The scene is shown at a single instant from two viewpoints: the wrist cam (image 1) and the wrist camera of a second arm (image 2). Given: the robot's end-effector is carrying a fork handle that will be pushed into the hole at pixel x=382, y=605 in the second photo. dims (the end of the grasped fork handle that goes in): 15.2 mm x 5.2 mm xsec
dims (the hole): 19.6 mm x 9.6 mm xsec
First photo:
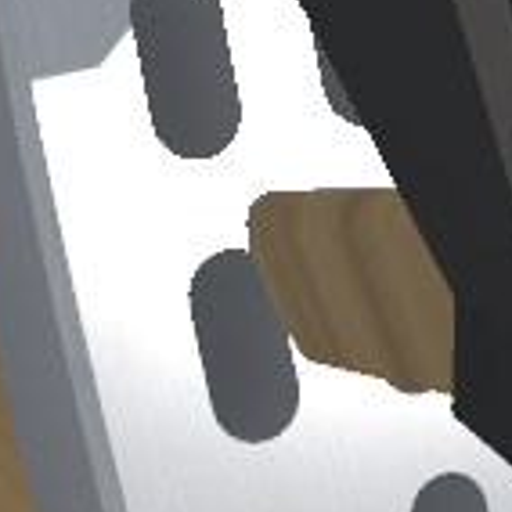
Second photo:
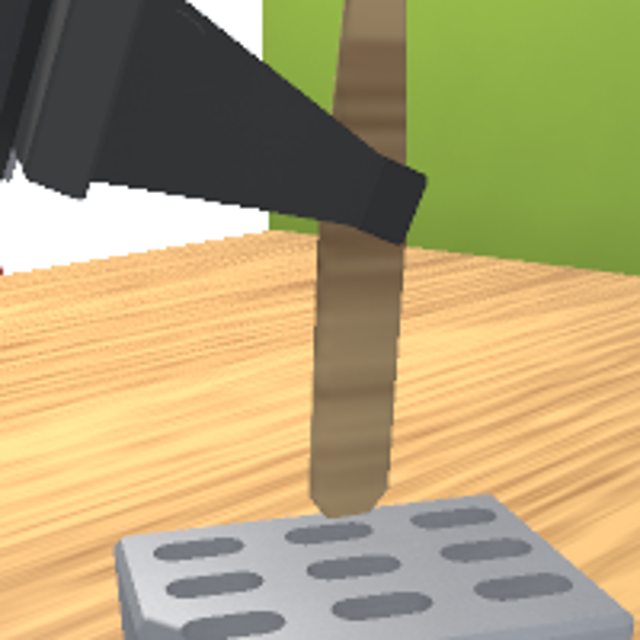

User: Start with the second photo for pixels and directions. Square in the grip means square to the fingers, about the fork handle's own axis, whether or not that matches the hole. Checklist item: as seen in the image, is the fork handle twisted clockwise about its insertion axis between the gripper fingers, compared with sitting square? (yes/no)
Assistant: No
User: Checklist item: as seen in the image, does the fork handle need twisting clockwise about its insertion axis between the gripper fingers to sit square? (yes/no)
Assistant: Yes
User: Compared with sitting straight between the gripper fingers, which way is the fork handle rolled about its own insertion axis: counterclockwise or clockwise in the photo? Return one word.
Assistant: counterclockwise
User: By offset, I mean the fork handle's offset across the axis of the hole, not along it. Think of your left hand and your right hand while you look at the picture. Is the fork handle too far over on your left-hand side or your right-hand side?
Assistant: It's too far over on the left-hand side.
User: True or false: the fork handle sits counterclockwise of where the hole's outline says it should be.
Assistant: True.
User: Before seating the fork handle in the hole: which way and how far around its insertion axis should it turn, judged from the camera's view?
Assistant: clockwise 13.2°
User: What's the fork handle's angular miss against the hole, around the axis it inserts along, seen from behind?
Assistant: 13.2 degrees counterclockwise
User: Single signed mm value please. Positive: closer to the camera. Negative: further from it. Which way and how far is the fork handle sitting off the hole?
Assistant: 5.6
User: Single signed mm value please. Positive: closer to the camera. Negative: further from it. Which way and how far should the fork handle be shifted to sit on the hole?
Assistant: -5.6
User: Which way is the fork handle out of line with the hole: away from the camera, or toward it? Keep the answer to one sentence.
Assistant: It is out of line toward the camera.
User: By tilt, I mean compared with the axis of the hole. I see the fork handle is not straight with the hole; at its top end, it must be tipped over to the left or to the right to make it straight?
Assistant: It must be tipped to the left.
